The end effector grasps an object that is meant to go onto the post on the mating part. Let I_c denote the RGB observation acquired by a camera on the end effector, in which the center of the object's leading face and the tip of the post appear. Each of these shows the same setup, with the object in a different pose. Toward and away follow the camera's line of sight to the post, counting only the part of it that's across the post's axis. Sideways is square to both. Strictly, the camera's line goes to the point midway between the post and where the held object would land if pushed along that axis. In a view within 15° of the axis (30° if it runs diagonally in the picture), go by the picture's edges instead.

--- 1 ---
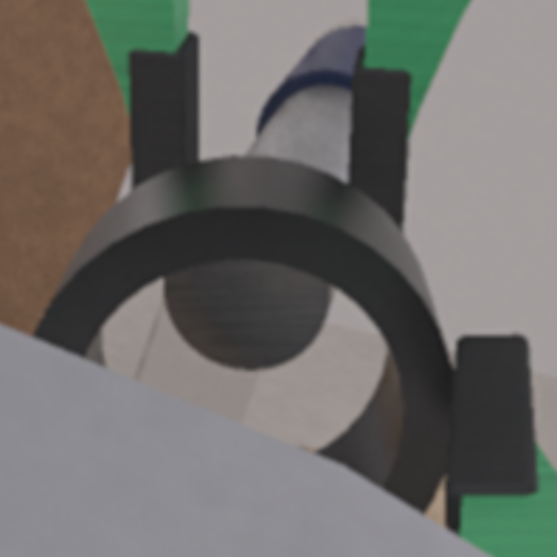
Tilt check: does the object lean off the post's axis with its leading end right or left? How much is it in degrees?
left, 8°
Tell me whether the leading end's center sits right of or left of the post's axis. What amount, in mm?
right, 2 mm

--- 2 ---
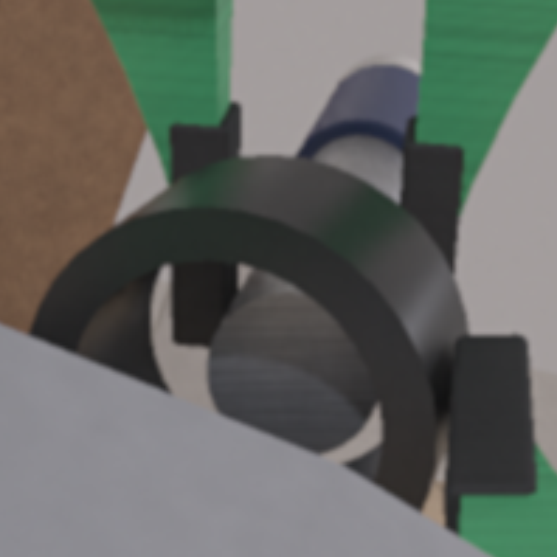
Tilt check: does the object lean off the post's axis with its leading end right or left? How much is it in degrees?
right, 8°
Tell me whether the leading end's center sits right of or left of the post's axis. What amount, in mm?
left, 2 mm
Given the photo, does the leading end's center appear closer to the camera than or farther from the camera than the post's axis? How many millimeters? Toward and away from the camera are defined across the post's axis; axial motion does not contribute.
closer, 6 mm

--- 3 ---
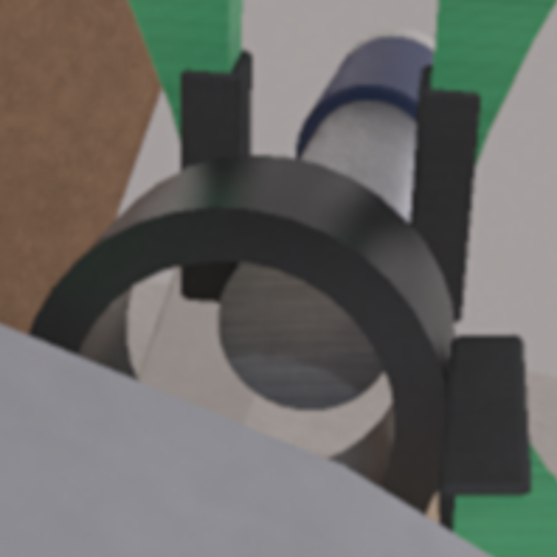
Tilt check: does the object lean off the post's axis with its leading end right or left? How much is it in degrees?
0°
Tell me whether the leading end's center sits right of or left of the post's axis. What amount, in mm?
left, 3 mm
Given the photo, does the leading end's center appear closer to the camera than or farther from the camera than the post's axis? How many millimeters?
farther, 1 mm

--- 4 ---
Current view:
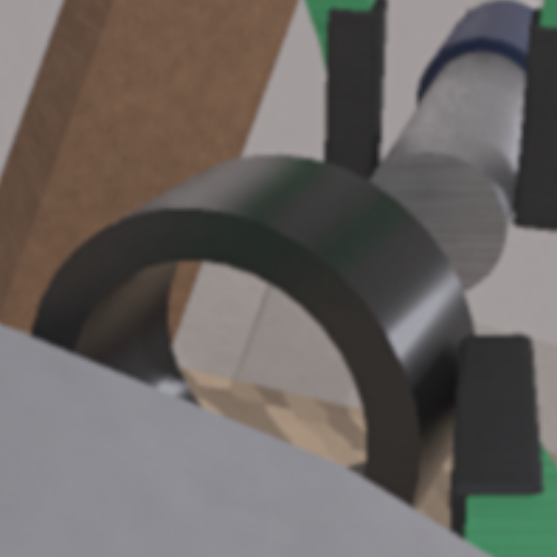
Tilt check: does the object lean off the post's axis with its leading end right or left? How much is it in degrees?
right, 9°
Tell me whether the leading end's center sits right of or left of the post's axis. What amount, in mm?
left, 7 mm
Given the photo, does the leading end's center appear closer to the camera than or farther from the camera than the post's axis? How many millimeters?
farther, 6 mm
